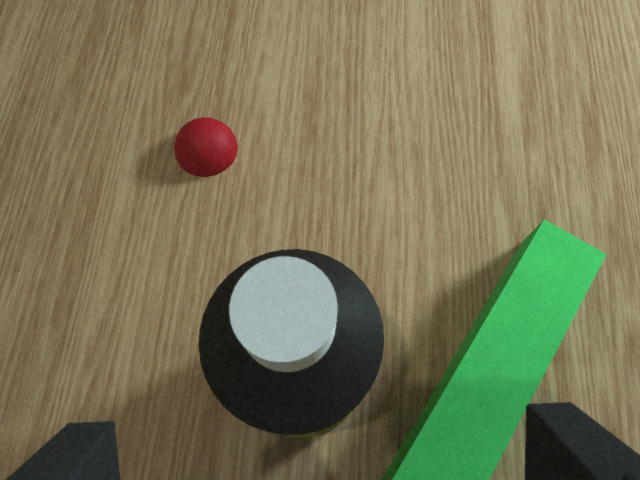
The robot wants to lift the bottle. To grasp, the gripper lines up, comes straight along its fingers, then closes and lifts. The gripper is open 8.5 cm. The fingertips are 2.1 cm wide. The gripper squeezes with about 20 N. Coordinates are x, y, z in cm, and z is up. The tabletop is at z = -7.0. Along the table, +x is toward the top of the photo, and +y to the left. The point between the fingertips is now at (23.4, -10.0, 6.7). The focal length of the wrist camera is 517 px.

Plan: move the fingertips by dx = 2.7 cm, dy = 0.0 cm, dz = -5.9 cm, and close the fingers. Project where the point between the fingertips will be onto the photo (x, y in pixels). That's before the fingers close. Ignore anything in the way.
(321, 368)

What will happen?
It's held firmly, and lifts cleanly.
